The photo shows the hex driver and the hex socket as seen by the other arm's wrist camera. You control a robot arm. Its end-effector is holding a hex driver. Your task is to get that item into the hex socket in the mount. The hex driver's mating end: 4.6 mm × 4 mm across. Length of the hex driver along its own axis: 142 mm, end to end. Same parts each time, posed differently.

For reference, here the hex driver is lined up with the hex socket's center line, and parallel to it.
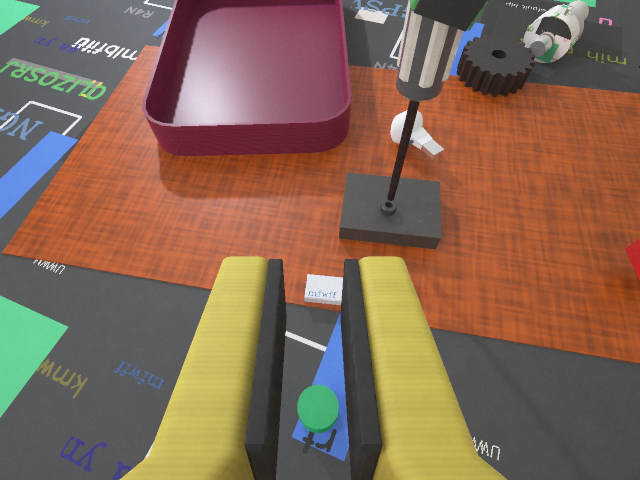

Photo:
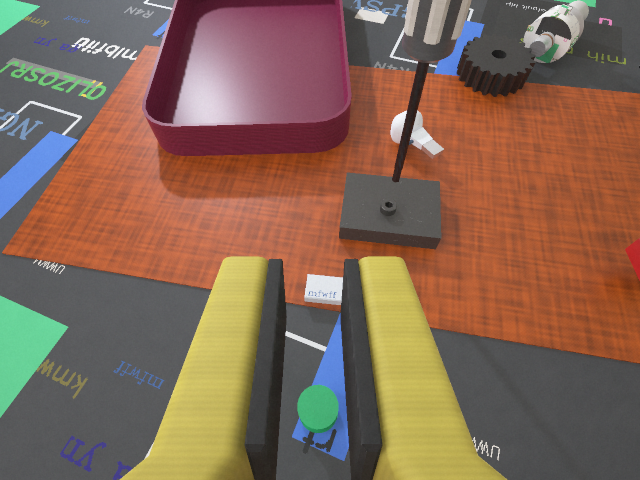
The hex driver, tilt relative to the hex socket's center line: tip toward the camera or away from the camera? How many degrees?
away, 0.5 degrees
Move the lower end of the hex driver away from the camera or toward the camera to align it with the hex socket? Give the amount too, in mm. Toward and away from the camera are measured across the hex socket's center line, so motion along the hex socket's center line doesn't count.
away, 1.7 mm

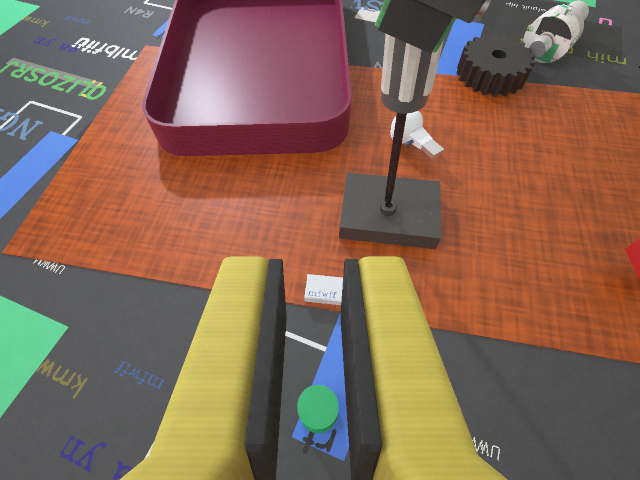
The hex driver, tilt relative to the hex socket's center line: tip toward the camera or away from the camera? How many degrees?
away, 4.4 degrees
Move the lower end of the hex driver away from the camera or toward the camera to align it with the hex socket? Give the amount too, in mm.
away, 0.6 mm

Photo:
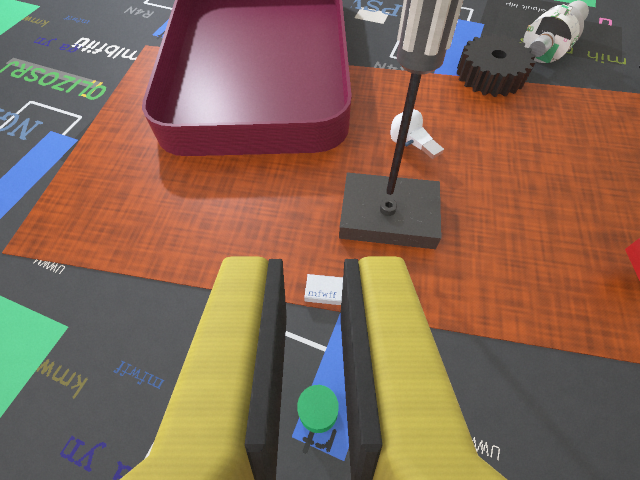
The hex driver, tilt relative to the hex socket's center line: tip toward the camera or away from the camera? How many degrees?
toward, 7.1 degrees
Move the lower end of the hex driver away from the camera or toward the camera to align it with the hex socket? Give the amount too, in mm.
away, 0.9 mm

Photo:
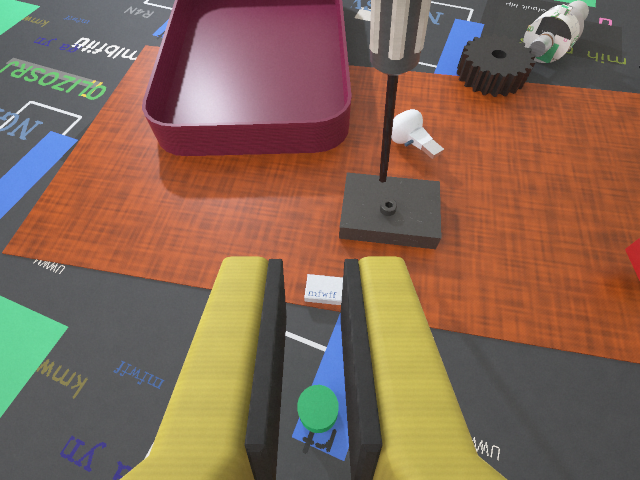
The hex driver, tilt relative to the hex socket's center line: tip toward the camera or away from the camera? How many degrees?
away, 3.2 degrees
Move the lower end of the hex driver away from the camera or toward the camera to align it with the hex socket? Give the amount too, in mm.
toward, 2.8 mm

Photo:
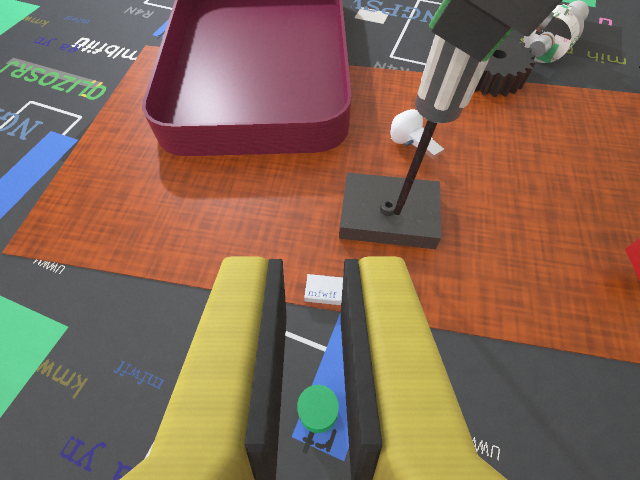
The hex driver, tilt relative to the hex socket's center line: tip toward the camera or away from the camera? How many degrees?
away, 0.3 degrees
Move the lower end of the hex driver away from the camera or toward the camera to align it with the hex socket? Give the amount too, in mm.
away, 7.4 mm

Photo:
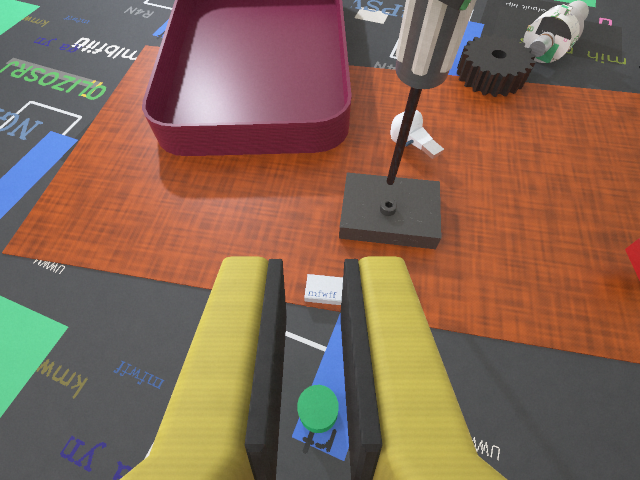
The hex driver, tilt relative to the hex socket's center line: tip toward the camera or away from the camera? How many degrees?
away, 7.9 degrees
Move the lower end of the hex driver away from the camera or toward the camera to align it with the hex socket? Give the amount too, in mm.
away, 2.1 mm

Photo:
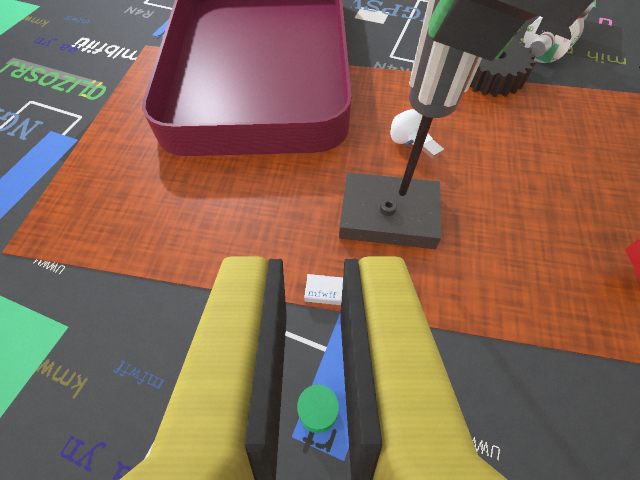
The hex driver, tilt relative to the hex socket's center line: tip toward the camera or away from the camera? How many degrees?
away, 10.2 degrees
